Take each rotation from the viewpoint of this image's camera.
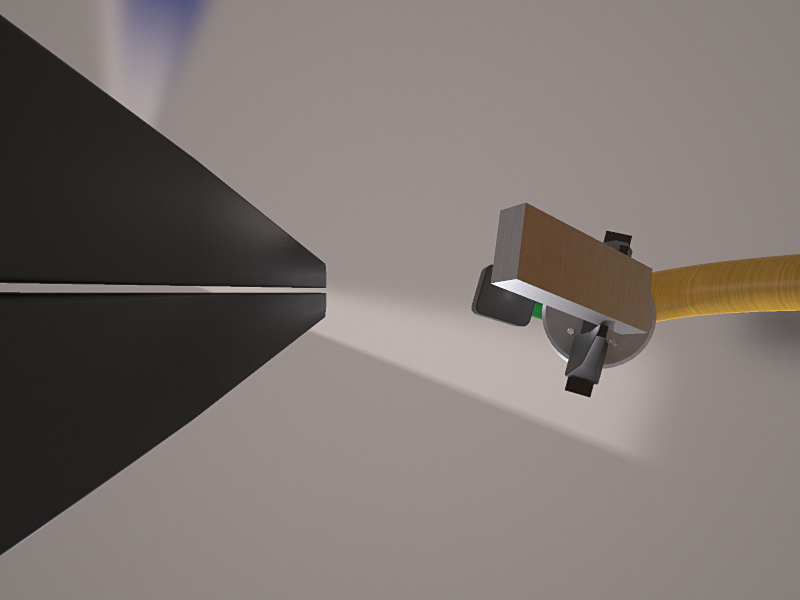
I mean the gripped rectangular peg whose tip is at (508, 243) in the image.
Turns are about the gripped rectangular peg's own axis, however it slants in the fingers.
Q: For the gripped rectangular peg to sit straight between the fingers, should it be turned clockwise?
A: Yes
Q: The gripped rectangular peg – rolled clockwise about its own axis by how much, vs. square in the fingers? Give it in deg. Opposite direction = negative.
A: -11
